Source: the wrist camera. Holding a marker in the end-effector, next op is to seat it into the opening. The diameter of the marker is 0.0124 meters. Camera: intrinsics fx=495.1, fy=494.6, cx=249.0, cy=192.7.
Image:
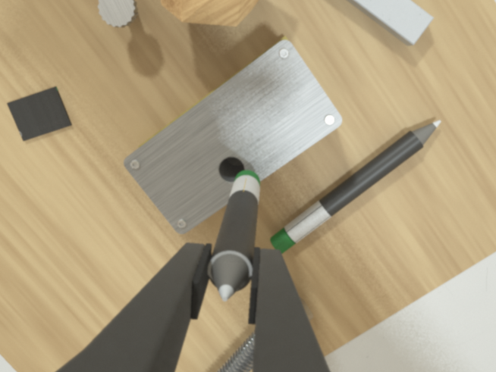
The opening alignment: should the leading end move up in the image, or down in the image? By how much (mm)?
Up, 3.7 mm

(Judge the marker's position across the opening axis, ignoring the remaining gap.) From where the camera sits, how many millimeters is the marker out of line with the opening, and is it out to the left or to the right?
8.4 mm, to the right

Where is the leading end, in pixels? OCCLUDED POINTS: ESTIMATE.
(247, 182)

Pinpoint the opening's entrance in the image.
(231, 169)

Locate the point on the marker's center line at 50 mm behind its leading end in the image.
(241, 213)

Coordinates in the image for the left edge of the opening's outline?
(218, 169)

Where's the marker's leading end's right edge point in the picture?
(258, 182)

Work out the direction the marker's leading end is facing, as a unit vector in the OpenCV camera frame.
[0.04, -0.26, 0.97]

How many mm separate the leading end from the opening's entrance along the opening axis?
Hard to tell when looking along the axis: about 0 to 25 mm. A side view would settle it.

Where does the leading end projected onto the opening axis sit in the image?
(229, 174)

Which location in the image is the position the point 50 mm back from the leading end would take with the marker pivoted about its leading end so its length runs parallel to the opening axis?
(241, 212)

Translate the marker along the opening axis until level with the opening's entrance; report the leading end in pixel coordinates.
(248, 177)

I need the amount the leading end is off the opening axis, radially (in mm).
9.2 mm
